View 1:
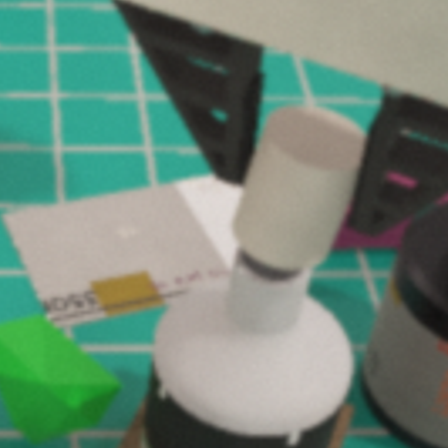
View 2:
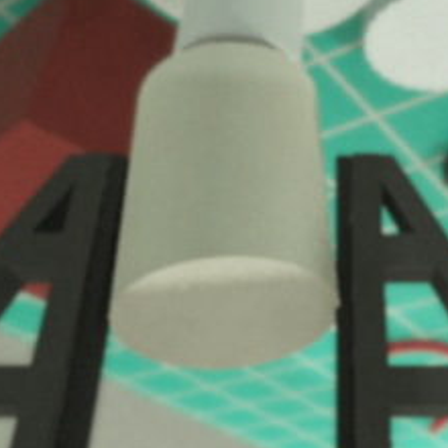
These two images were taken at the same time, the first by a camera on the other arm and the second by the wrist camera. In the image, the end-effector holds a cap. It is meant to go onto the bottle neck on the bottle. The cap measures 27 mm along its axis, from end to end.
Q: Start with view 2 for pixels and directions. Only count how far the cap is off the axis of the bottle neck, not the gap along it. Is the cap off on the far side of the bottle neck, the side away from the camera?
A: No
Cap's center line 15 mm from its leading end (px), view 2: (227, 207)
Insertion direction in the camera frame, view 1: [-0.06, 0.73, 0.68]
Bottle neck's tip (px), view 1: (273, 259)
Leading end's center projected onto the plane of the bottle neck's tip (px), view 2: (233, 68)

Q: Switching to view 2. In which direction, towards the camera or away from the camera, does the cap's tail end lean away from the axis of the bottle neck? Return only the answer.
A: Towards

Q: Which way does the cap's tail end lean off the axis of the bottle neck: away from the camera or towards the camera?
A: Towards
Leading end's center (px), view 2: (229, 103)
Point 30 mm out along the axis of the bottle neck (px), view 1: (297, 151)
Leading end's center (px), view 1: (279, 236)
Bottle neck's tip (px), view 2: (235, 76)
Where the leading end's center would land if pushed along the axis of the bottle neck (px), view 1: (275, 255)
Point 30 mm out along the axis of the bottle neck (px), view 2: (206, 302)

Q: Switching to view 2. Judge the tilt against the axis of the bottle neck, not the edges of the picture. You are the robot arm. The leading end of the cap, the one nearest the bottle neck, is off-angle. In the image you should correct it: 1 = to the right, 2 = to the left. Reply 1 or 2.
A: 1

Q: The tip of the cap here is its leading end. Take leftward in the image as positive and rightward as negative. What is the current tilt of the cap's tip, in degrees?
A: 5.2°
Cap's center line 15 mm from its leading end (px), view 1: (300, 183)
